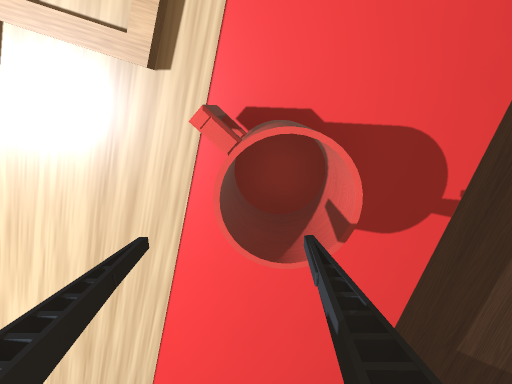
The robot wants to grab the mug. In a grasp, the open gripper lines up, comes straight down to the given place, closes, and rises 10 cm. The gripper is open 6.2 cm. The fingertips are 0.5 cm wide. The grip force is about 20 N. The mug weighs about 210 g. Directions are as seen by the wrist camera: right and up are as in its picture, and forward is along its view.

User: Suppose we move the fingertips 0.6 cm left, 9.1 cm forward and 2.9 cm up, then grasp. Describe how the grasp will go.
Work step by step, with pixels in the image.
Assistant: Open fingertips: (185, 179) and (273, 177)
Their height above the table: 3.0 cm
Way in: clear.
The fingers overlap it by 5.4 cm from their tips.
Width at the pads: 0.3 cm
Once gripped, the pads press on it head-on.
Weight: about 210 g
Center of mass: (275, 174), 3.3 cm horizontally from the middle of where it's gripped
The pads can hold that.
Answer: It's held firmly, and lifts cleanly.

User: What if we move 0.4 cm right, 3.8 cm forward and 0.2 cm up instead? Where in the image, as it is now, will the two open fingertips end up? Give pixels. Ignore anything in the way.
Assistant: (181, 227) and (298, 225)

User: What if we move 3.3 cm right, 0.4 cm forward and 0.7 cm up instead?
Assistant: (230, 224) and (382, 222)
